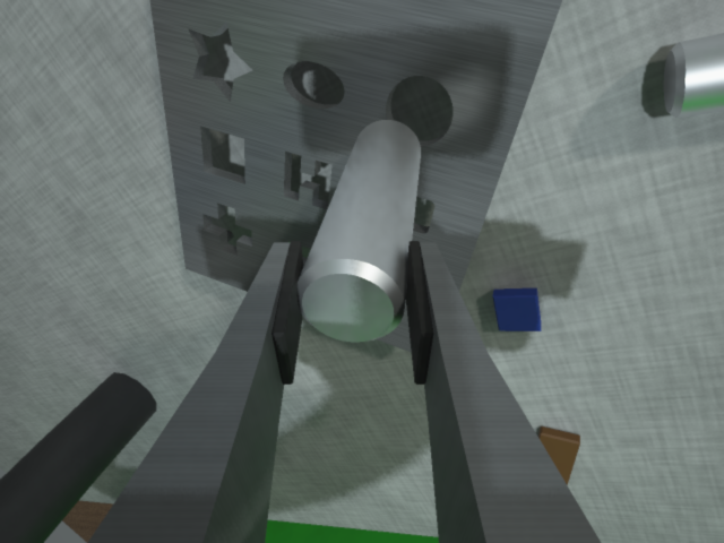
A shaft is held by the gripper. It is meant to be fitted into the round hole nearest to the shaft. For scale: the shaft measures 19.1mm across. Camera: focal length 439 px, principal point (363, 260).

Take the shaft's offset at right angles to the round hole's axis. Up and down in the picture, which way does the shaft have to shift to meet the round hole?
Up
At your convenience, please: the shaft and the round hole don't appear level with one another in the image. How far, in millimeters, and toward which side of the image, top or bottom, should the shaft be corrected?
Toward the top, 8.9 mm
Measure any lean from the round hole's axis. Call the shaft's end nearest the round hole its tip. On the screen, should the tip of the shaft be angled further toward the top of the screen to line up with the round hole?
No
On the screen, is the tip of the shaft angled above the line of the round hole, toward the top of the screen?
Yes
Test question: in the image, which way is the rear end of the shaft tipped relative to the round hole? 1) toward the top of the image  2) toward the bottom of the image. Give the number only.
2
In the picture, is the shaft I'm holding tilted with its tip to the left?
Yes
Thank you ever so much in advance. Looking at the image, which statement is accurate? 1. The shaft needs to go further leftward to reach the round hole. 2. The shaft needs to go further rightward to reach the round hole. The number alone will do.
2
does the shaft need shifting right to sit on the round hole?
yes
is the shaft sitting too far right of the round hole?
no
